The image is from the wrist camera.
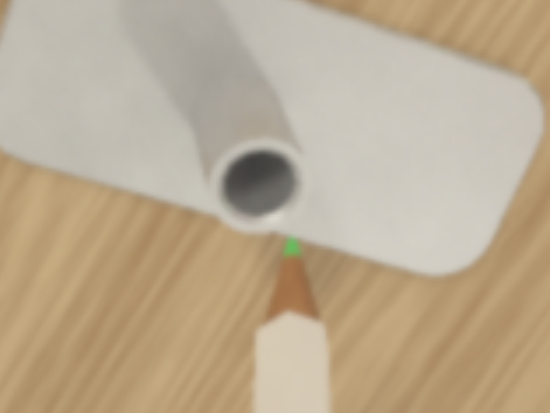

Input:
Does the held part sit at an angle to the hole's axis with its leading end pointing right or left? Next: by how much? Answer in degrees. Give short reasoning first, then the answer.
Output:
Leading end at (292, 239)
30 mm back along its center line: (292, 374)
If it were straight, that would be at (332, 348)
The difference has a component of 45.7 px left
At about 7.63 px/mm, that's 45.7 / 7.63 = 6.0 mm
Its rear end leans asin(6.0 / 30) = 12° that way, so its leading end points right
Answer: 12° right
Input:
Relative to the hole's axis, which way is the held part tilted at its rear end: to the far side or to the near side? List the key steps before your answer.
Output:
Leading end at (292, 239)
30 mm back along its center line: (292, 374)
If it were straight, that would be at (332, 348)
The difference has a component of 14.3 px to the far side
At about 6.37 px/mm, that's 14.3 / 6.37 = 2.2 mm
Its rear end leans asin(2.2 / 30) = 4° that way, so its leading end points to the near side
Answer: Far side
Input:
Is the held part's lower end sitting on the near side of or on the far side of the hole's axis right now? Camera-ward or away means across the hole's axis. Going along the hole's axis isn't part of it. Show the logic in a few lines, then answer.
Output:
Leading end at (292, 239), hole at (260, 186)
Gap along the axis ≈ 22.0 mm
Pushed straight in, it lands at (270, 177)
Its miss has a component of 5.3 px to the near side
Scale that way ≈ 5.23 px/mm
Offset = 5.3 / 5.23 = 1.0 mm
Answer: Near side
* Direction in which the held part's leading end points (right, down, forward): [0.01, -0.47, 0.88]
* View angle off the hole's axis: 27°
